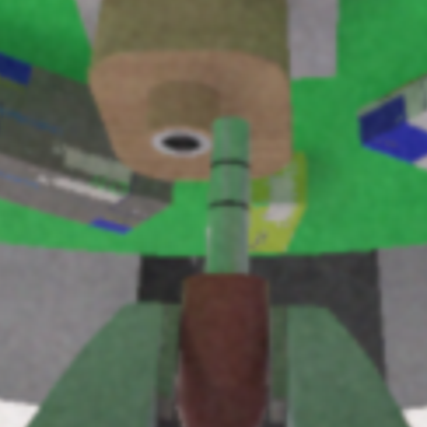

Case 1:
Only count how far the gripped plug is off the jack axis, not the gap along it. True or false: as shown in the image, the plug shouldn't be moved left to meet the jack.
False
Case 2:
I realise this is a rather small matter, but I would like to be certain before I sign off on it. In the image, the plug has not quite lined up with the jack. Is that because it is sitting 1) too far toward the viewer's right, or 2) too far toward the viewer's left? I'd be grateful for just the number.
1
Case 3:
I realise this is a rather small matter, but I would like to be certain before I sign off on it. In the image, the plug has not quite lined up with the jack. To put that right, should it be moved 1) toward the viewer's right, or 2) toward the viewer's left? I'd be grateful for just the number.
2
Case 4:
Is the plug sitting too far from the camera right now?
No
